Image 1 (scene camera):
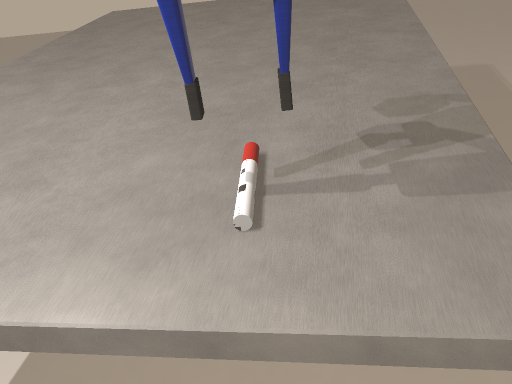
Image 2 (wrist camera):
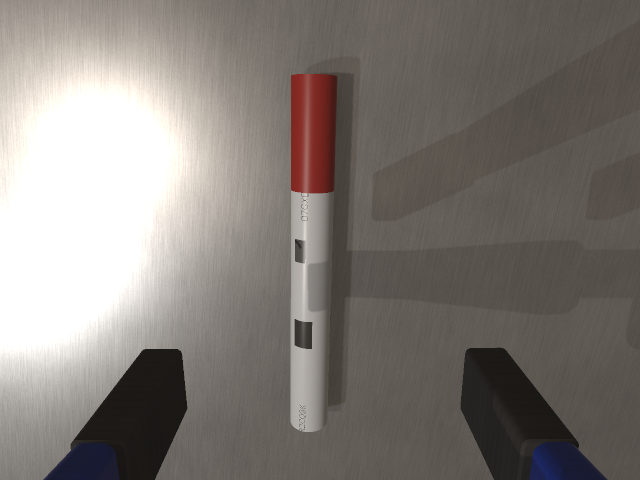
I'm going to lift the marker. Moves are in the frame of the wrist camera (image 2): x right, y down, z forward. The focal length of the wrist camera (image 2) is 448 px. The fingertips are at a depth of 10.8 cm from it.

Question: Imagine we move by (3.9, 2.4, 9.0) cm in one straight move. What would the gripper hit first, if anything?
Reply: The marker
